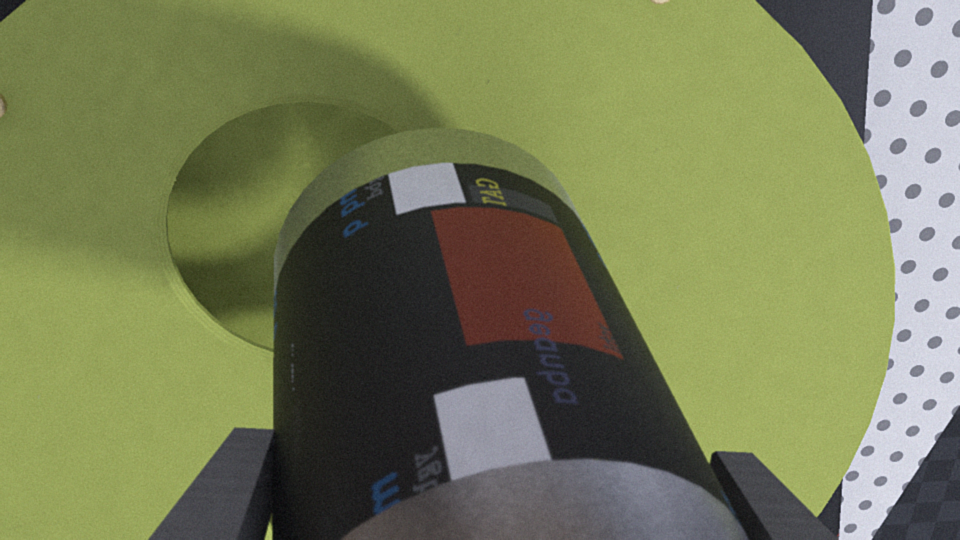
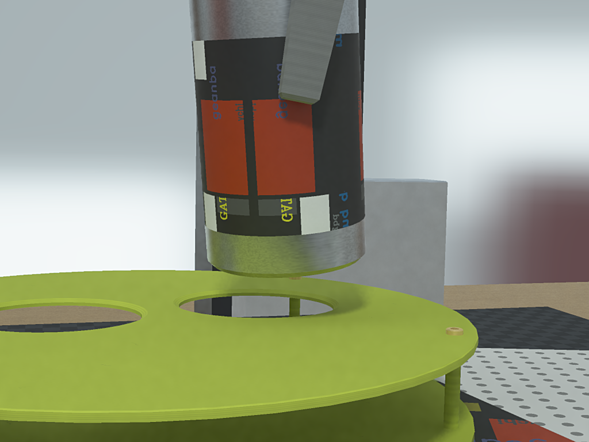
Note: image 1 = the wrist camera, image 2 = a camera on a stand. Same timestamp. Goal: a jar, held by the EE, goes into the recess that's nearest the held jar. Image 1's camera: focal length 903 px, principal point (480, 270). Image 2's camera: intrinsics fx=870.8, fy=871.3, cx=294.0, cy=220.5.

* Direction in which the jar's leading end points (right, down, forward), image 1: [-0.18, -0.56, 0.81]
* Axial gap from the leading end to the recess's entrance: 20.1 mm
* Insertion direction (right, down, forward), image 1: [-0.08, -0.48, 0.87]
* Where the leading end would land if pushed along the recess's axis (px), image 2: (285, 313)
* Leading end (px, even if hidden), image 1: (430, 262)
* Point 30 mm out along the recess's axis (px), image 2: (257, 224)
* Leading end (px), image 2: (286, 257)
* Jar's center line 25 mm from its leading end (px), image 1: (450, 347)
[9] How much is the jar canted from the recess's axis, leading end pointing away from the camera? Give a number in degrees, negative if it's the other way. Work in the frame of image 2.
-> 7
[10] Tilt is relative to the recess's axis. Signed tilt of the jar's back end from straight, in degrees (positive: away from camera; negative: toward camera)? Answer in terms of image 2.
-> -7°
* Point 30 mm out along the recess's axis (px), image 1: (299, 320)
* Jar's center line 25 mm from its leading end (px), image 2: (283, 189)
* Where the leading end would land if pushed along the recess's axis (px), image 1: (427, 215)
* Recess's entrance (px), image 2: (256, 302)
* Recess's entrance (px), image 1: (313, 242)
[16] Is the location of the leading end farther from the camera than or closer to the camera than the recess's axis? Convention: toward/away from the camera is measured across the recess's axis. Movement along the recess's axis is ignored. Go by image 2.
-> Closer
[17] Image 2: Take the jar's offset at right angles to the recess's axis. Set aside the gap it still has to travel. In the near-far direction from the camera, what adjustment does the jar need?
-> Move it farther from the camera.
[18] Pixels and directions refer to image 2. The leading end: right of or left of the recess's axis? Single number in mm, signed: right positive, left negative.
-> 11.0
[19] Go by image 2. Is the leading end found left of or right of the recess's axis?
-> Right
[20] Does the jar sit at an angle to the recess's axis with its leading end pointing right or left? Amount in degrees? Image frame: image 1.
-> 7° left
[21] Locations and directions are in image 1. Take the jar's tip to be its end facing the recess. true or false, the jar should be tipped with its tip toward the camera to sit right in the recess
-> false
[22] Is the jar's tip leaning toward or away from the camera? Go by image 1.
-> It's leaning toward the camera.
